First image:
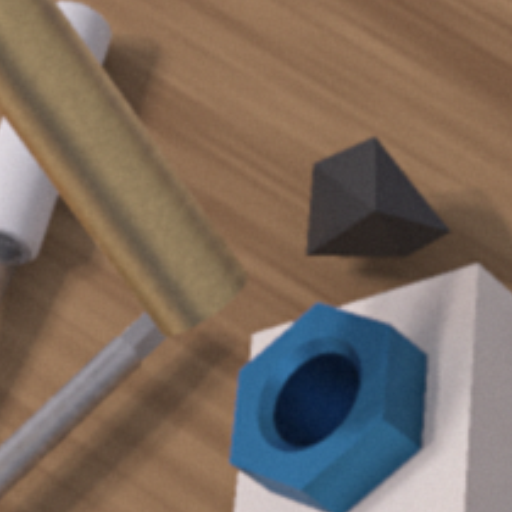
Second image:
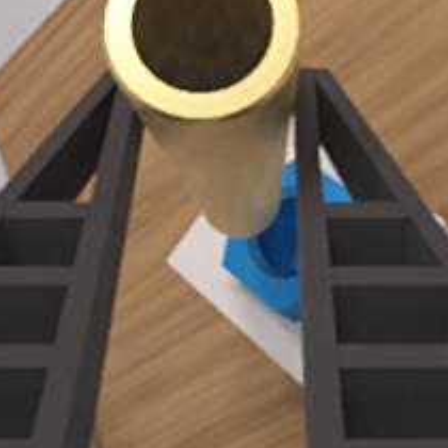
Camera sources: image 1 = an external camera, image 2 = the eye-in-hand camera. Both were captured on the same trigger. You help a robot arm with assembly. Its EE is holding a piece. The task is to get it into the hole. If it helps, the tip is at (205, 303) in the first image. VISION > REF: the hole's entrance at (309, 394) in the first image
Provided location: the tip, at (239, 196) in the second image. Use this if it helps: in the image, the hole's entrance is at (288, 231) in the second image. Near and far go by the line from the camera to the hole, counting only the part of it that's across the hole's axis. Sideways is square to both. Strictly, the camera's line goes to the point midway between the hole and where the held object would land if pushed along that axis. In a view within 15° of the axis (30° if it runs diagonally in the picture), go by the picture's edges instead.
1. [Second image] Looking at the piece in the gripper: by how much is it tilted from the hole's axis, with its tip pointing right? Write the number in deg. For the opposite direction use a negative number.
-24

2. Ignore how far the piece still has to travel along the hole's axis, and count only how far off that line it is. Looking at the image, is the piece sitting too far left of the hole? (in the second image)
No

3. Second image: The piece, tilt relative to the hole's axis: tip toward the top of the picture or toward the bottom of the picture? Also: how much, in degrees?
Up, 14°

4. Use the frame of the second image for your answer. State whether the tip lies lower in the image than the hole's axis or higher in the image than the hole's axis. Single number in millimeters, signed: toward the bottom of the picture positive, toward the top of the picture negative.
1

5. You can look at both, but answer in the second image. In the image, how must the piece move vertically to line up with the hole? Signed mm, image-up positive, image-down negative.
+1 mm
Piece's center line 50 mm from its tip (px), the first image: (16, 41)
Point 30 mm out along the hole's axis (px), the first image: (196, 308)
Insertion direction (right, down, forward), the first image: [0.54, 0.44, 0.72]
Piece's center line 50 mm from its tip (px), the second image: (232, 163)
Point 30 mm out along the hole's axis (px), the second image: (228, 188)
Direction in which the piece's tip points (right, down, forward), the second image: [0.00, 0.32, 0.95]
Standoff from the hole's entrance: 28 mm
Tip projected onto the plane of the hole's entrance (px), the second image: (294, 235)
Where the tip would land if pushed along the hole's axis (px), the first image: (309, 383)

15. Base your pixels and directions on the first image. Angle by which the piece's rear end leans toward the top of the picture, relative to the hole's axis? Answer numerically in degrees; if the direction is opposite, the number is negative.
16

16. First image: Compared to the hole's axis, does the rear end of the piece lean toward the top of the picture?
Yes
